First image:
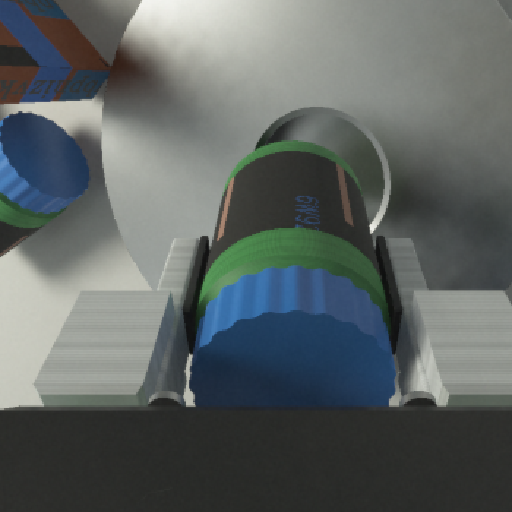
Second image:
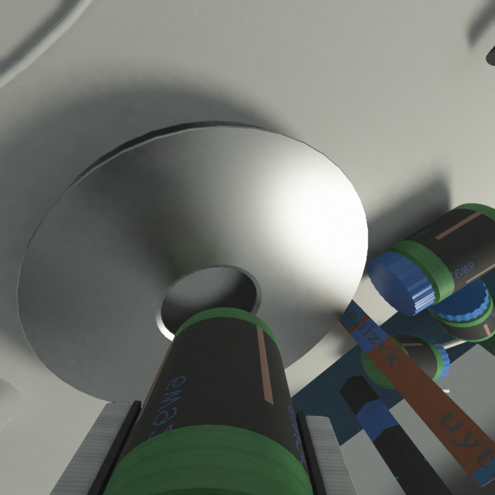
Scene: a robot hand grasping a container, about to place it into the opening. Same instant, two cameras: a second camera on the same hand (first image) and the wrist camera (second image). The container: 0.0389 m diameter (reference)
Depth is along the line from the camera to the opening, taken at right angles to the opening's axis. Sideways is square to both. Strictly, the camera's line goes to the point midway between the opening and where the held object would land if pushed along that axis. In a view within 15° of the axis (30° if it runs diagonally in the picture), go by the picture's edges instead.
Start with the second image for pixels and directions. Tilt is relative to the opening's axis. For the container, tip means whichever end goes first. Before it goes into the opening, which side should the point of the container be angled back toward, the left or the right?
It should be angled back toward the left.

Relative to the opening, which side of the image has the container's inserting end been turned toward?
Right

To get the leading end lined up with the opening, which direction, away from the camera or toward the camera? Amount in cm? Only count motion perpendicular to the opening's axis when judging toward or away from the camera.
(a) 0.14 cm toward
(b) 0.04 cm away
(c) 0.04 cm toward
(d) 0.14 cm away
d

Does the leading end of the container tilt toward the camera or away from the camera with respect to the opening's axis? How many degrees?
away, 21°

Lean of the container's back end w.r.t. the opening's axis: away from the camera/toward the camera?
toward

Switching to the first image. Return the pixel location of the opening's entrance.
[316, 184]

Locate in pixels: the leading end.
[292, 203]

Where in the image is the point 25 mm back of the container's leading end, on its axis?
[292, 254]

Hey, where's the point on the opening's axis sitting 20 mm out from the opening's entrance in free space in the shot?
[295, 196]

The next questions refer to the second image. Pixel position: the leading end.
[225, 353]

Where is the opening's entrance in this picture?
[212, 309]

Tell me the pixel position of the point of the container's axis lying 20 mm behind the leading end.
[221, 399]

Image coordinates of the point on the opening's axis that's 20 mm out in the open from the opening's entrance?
[223, 345]

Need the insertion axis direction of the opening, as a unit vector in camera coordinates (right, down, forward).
[-0.33, -0.50, 0.80]

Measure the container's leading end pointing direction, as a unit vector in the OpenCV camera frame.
[-0.02, -0.24, 0.97]

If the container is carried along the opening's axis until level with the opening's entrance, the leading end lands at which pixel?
[211, 307]

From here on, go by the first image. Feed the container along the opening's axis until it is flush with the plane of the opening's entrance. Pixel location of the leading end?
[318, 188]

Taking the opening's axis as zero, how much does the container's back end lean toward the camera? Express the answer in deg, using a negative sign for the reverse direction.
8

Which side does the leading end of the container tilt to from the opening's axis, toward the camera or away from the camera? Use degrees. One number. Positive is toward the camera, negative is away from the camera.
-8
